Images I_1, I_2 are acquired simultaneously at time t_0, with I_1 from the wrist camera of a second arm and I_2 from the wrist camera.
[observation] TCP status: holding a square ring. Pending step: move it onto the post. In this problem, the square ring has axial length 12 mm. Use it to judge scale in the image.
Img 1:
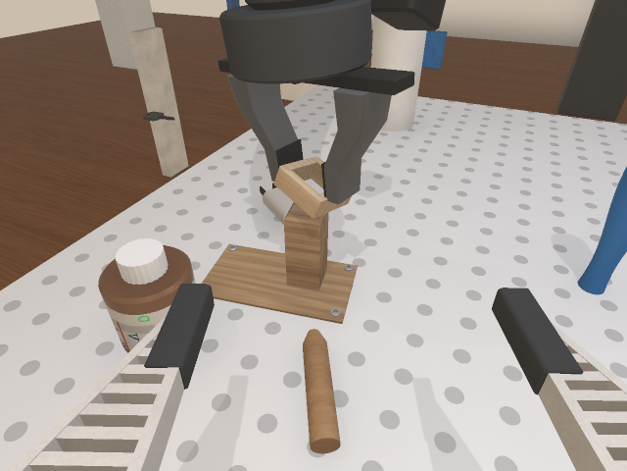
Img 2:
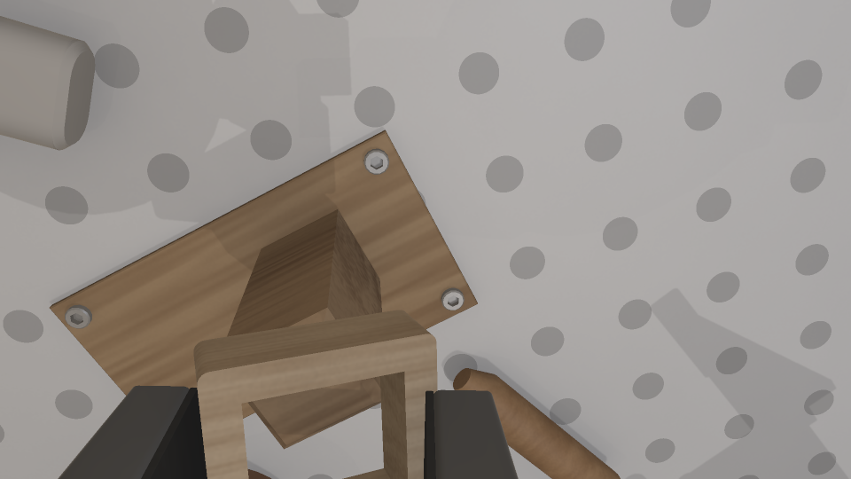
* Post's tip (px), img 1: (306,209)
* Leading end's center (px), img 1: (311,193)
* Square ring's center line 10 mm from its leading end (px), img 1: (317,180)
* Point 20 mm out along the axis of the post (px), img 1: (306,180)
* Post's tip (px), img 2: (303,387)
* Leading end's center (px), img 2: (313,421)
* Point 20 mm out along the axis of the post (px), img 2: (292,468)
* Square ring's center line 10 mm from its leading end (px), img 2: (328,453)
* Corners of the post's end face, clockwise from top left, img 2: (229,372), (322,325), (374,402), (286,445)
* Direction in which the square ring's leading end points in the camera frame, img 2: [-0.38, -0.19, 0.91]
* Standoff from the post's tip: 11.3 mm
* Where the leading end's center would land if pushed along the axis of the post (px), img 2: (317,380)
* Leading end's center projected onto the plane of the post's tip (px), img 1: (311,210)
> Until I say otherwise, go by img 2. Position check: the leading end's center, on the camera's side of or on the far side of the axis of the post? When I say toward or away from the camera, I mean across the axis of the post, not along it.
Camera's side
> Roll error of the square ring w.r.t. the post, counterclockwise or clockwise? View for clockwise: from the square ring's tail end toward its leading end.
Clockwise
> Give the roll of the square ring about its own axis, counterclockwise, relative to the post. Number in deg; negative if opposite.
-28
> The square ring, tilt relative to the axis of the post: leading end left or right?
Left
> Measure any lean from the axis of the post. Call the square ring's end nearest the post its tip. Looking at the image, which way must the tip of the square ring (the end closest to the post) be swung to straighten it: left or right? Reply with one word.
right
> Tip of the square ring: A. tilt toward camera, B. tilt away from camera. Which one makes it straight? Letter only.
A
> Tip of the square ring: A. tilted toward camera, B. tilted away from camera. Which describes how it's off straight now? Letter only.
B
